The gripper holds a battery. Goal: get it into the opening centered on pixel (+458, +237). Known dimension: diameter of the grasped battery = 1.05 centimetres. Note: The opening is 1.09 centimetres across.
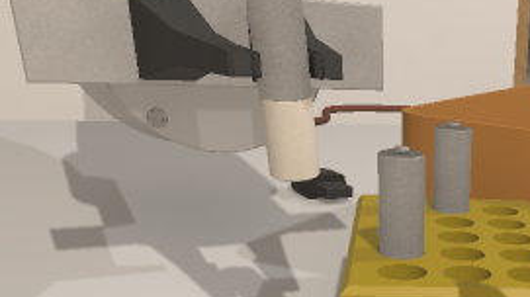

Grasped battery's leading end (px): (295, 174)
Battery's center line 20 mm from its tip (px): (283, 79)
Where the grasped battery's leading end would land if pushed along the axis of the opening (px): (299, 248)

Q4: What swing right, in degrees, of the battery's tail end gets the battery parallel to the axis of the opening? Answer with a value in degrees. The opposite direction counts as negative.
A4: 2

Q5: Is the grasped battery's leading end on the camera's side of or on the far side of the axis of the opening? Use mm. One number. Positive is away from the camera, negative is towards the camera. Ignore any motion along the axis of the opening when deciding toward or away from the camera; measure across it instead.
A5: -13.0

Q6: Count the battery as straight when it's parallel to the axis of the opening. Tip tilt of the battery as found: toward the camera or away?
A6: As found, the tip is tilted 6° away from the camera.

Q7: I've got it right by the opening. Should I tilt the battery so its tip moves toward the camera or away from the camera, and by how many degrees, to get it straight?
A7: Tip toward the camera, 6°
